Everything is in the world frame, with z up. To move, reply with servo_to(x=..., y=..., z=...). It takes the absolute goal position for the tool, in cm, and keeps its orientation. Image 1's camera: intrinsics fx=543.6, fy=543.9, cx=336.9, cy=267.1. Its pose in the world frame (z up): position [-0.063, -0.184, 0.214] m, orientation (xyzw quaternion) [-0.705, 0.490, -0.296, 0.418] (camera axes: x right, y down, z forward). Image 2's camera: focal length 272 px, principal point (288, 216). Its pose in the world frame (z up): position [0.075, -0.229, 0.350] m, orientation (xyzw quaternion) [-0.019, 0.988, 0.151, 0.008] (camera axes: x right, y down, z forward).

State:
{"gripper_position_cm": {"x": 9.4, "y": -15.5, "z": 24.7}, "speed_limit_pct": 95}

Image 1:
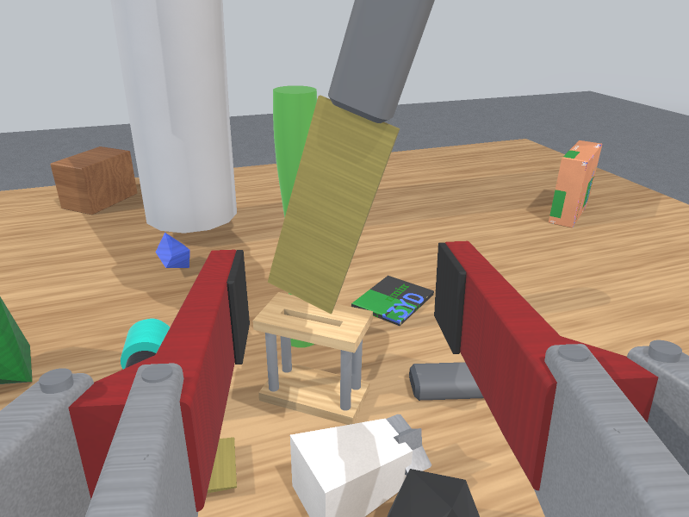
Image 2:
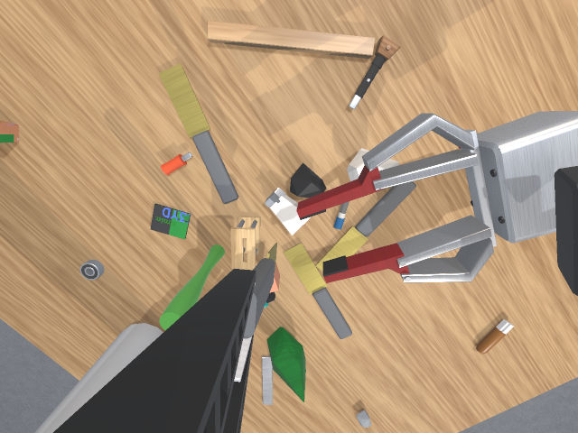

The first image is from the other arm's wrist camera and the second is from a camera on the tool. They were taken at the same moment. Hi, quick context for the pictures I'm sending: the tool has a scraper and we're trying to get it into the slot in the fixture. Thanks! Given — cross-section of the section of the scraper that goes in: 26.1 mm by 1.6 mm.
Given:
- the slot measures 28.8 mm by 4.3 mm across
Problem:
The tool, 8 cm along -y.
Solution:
servo_to(x=9.4, y=-23.5, z=24.7)
